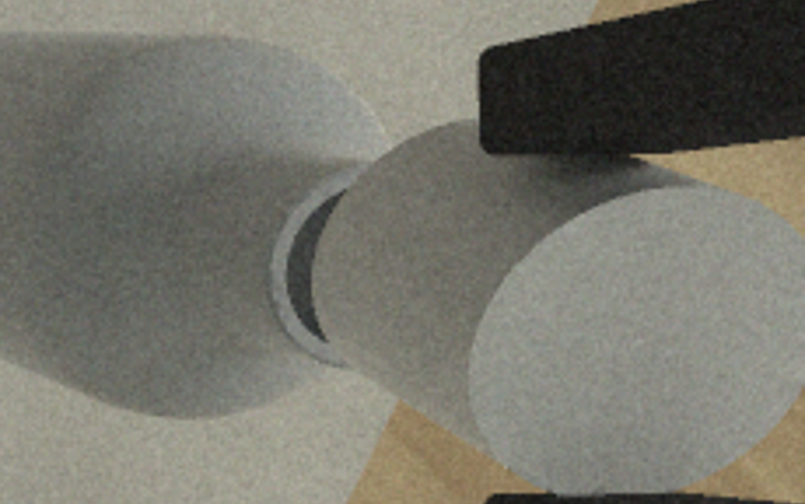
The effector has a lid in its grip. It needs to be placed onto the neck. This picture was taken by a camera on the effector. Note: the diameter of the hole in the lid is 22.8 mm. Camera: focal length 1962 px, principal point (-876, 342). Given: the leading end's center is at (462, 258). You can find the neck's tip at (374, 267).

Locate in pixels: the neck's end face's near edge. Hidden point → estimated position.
(275, 247)
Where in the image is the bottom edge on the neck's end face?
(344, 365)
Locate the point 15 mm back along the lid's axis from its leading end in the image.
(566, 309)
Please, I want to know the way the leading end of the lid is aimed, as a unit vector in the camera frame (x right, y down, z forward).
[0.05, -0.33, 0.94]
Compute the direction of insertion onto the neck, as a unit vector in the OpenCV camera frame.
[0.04, -0.16, 0.99]
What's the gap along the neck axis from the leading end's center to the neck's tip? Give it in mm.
19.9 mm
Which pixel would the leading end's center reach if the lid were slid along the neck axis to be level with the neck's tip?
(338, 234)
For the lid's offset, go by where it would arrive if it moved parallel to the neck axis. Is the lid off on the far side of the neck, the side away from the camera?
No
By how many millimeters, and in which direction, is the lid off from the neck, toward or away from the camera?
4.5 mm toward the camera
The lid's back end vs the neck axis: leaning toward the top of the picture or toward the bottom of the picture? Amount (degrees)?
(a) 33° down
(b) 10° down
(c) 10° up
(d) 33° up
b
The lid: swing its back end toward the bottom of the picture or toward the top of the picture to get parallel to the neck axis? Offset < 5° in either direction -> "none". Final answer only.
Up
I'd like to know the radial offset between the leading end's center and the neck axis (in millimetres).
5.2
